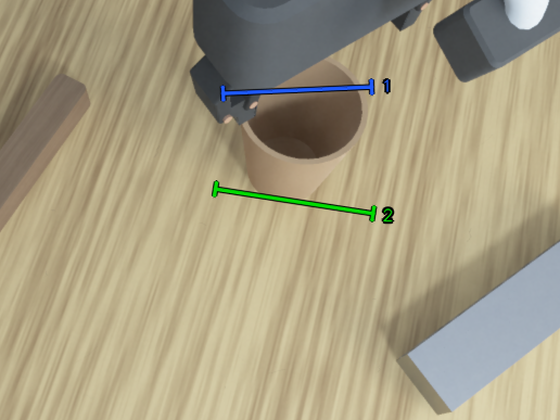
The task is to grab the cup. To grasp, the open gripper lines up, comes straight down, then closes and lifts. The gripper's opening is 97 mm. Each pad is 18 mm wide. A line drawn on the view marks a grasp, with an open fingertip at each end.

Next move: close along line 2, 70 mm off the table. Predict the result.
The fingers miss it, and close on air.
